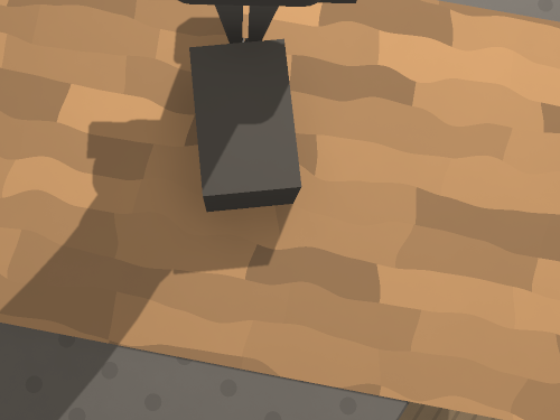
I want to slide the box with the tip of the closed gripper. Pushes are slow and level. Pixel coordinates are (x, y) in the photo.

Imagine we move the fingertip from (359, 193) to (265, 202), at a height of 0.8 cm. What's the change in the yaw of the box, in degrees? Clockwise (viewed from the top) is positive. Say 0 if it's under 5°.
24

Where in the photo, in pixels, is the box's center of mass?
(243, 129)

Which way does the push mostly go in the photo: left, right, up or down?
left
